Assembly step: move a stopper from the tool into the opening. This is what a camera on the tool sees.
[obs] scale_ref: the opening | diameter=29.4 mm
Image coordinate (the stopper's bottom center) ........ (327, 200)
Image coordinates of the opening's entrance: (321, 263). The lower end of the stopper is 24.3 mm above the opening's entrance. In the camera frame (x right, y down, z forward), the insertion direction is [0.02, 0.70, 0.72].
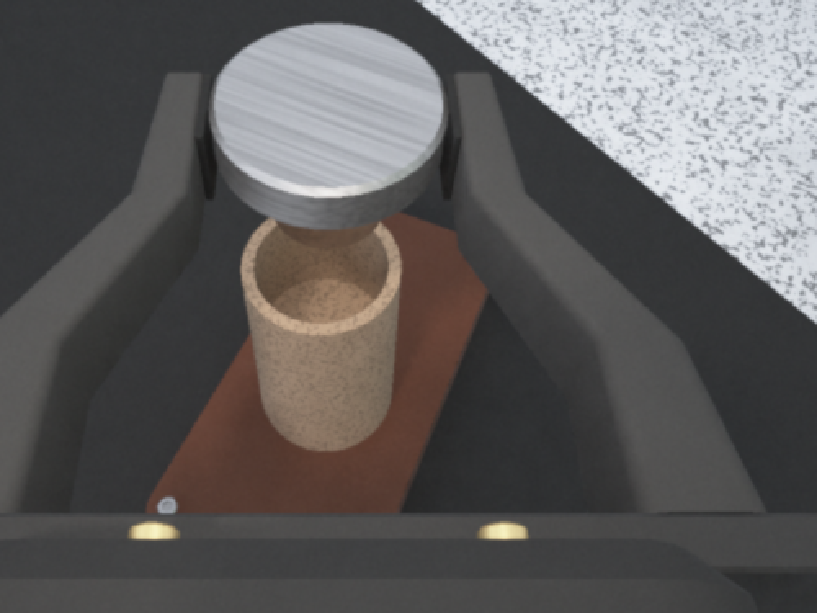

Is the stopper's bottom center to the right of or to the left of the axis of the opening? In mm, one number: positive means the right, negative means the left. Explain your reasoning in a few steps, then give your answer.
Bottom at (327, 200), opening at (321, 263)
Gap along the axis ≈ 24.3 mm
Pushed straight in, it lands at (329, 272)
Its miss has a component of 8.5 px to the right
Scale that way ≈ 4.63 px/mm
Offset = 8.5 / 4.63 = 1.8 mm
So: 1.8
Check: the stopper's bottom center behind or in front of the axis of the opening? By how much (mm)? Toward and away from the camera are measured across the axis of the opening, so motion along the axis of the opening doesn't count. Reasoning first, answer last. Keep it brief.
Bottom at (327, 200), opening at (321, 263)
Gap along the axis ≈ 24.3 mm
Pushed straight in, it lands at (329, 272)
Its miss has a component of 8.6 px toward the viewer
Scale that way ≈ 3.87 px/mm
Offset = 8.6 / 3.87 = 2.2 mm
So: in front, 2.2 mm
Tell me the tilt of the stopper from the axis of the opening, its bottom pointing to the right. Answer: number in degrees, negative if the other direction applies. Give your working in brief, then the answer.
Bottom at (327, 200)
20 mm back along its center line: (328, 131)
If it were straight, that would be at (325, 128)
The difference has a component of 2.7 px to the right
At about 5.68 px/mm, that's 2.7 / 5.68 = 0.5 mm
Its top leans asin(0.5 / 20) = 1° that way, so its bottom points to the left
So: -1
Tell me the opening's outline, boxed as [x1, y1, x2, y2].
[254, 210, 388, 323]
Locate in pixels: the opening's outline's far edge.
(319, 210)
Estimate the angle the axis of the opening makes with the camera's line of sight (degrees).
35°
